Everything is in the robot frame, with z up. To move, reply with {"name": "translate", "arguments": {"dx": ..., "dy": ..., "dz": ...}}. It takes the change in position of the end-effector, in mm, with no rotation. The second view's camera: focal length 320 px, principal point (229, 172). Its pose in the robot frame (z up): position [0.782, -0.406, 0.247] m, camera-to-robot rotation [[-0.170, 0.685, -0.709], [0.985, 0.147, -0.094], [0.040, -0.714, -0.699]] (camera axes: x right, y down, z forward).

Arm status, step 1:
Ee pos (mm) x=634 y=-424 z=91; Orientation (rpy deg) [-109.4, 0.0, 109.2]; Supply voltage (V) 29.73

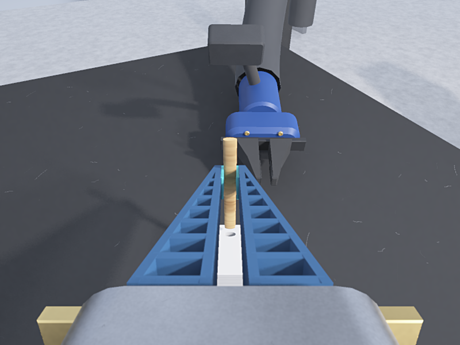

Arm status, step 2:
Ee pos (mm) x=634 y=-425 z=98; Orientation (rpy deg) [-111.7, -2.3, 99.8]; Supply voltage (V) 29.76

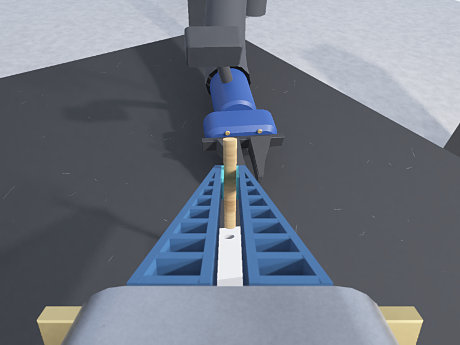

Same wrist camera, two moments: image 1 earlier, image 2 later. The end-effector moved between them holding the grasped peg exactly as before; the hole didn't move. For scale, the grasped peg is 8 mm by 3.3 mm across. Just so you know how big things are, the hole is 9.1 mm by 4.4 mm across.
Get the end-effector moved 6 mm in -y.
{"name": "translate", "arguments": {"dx": 0, "dy": -6, "dz": 0}}
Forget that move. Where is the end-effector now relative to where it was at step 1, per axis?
x=0 y=-1 z=7
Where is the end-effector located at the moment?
x=634 y=-425 z=98
